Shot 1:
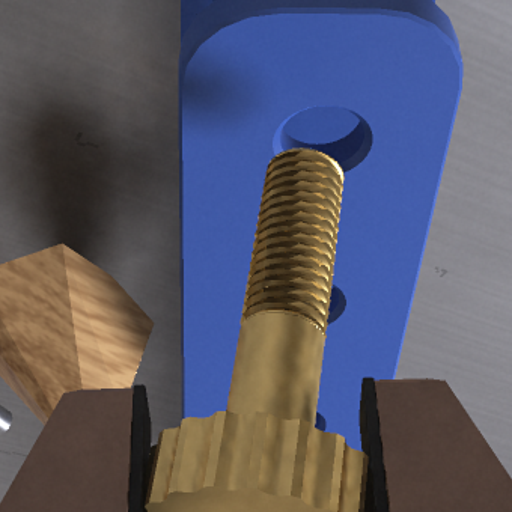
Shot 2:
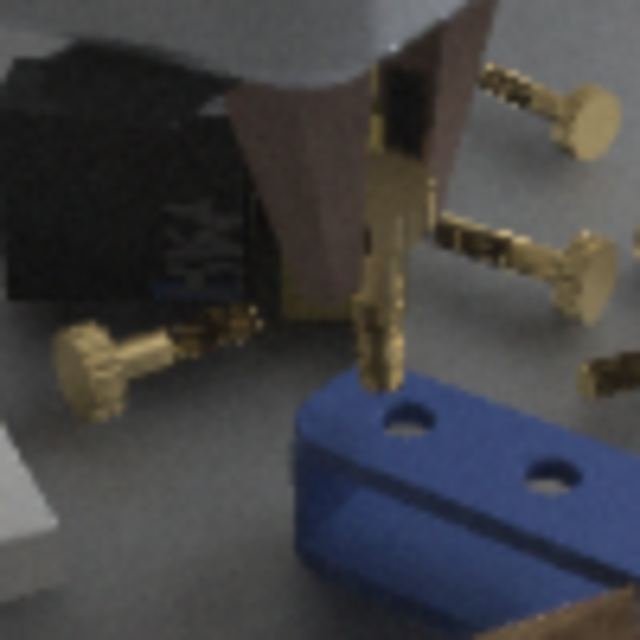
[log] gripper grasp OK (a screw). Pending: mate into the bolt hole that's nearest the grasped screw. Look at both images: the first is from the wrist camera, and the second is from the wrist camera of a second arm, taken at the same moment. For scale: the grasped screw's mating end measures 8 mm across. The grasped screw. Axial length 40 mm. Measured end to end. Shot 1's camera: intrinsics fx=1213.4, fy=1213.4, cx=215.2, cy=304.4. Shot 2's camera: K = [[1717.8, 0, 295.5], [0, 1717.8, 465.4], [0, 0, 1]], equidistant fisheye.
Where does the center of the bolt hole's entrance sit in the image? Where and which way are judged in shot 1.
(322, 142)
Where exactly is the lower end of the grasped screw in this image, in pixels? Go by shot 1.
(305, 173)
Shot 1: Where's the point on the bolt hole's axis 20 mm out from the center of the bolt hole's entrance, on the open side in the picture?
(335, 289)
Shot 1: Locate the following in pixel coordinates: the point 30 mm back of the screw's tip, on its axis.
(268, 432)
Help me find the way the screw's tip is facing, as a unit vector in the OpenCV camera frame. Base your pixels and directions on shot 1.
[0.15, -0.80, 0.58]
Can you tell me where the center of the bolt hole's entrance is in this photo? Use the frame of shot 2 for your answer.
(405, 418)
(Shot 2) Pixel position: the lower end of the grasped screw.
(381, 380)
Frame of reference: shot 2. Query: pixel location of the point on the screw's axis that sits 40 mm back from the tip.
(373, 186)
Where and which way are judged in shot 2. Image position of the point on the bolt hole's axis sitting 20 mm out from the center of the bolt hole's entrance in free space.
(409, 318)
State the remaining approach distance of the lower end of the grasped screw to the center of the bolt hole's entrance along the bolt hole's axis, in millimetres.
8 mm
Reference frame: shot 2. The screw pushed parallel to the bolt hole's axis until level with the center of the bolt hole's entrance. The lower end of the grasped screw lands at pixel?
(380, 419)
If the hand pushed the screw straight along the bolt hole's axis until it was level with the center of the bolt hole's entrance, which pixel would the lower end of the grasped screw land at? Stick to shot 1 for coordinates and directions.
(300, 118)
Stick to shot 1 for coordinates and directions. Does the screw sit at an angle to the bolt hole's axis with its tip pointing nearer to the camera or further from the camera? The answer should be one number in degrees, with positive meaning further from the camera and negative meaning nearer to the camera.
-1
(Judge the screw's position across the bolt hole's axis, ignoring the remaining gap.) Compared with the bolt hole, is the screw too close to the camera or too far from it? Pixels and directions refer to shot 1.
Too close
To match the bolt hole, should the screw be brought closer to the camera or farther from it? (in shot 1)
Farther
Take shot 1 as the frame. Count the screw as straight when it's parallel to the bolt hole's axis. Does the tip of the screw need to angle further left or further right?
Further left
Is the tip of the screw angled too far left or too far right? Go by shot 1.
Too far right
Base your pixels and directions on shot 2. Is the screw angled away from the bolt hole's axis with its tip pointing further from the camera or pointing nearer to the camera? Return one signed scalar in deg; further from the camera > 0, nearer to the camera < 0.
9
